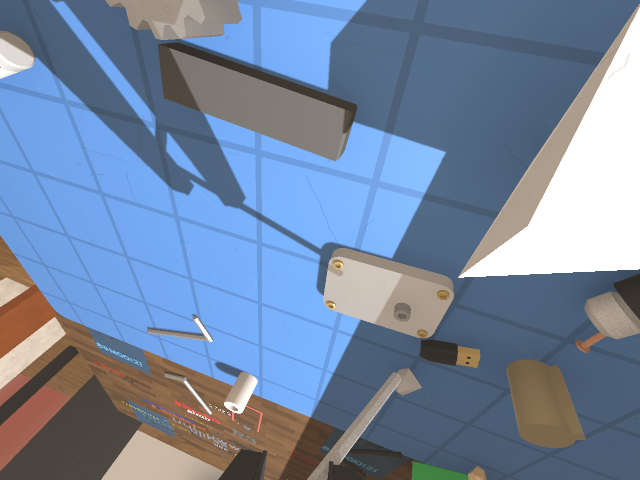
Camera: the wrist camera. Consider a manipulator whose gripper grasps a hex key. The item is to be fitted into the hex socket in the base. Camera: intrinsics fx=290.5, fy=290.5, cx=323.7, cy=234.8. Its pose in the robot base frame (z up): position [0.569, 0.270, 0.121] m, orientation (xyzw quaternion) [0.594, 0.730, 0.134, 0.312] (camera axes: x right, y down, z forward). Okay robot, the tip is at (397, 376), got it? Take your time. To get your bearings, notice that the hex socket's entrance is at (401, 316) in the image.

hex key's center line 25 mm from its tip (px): (367, 414)
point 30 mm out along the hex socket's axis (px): (395, 367)
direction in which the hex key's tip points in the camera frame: [0.62, -0.19, 0.76]
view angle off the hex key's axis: 43.9°
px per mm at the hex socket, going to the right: 1.9
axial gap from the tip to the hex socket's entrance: 36.3 mm
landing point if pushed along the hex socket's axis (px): (404, 312)
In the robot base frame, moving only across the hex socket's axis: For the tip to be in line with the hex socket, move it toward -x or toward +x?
+x
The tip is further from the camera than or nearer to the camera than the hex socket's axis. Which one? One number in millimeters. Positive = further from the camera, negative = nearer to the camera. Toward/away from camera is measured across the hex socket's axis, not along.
-3.5
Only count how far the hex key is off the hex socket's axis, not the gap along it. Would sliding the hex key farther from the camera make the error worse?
No
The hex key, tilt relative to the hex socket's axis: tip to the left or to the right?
right
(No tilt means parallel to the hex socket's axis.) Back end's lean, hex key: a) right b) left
b
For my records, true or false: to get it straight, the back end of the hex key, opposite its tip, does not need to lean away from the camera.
False
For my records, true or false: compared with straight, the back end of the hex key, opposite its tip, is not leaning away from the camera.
True
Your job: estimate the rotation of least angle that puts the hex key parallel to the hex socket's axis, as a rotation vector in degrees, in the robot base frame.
[-24, 15, 0]
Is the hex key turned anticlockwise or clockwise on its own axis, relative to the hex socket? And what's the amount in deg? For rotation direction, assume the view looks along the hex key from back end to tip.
Can't tell exactly from this view: somewhere between 33.0° clockwise and 8.0° anticlockwise. I'd look again from closer, or from another side.
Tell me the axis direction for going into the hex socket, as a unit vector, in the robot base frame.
[0.00, 0.00, -1.00]
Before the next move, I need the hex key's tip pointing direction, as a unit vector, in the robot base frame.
[0.25, 0.41, -0.88]
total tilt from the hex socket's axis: 28.7°
